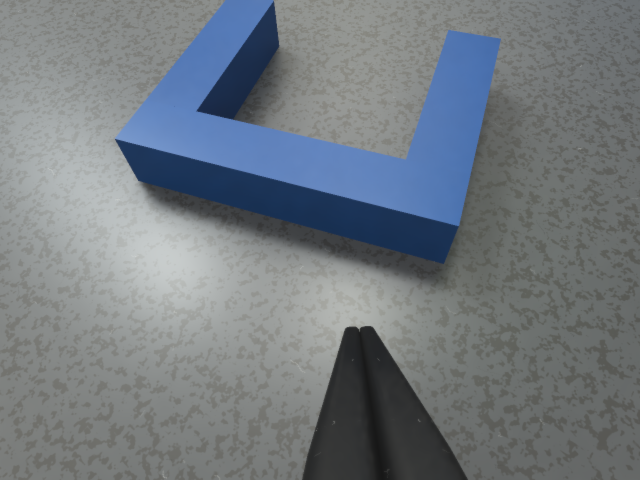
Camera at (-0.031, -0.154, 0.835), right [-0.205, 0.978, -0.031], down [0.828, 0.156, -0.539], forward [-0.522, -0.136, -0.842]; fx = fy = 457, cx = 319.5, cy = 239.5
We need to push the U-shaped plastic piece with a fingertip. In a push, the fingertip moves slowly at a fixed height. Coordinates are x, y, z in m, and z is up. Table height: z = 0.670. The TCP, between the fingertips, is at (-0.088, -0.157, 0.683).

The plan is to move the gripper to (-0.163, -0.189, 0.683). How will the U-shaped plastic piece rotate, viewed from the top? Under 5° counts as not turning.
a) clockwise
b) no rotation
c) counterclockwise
b
